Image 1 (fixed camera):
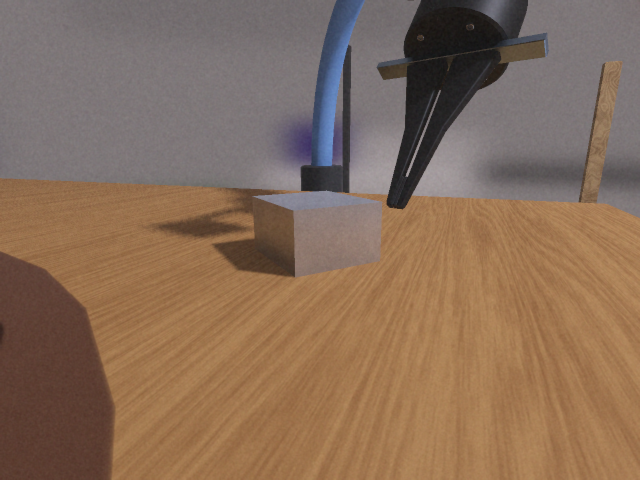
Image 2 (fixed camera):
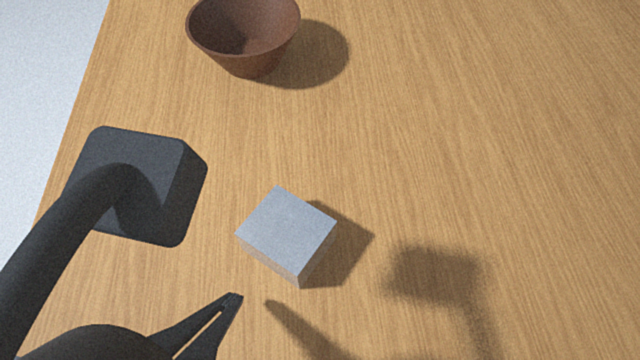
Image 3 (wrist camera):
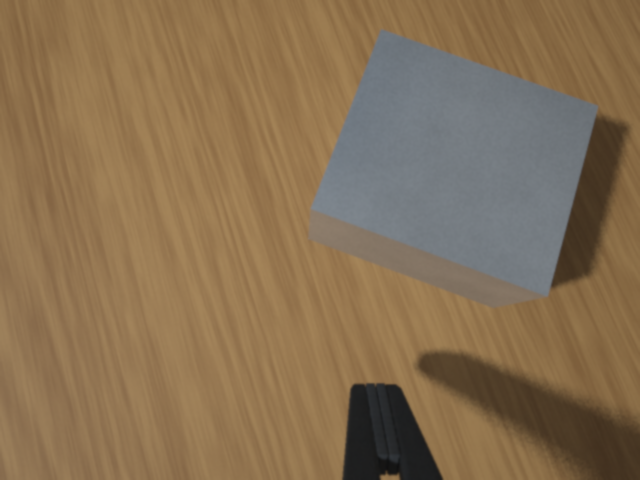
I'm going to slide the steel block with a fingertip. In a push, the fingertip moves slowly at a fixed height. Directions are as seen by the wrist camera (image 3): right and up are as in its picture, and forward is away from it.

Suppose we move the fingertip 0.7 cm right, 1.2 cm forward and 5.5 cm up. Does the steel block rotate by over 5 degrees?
Yes.

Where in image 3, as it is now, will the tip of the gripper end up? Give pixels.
[397, 163]

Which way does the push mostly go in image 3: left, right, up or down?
up

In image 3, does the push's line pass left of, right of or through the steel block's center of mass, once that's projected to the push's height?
Left of it

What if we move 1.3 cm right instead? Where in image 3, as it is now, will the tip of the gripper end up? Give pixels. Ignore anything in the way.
[430, 391]

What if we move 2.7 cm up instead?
[374, 273]
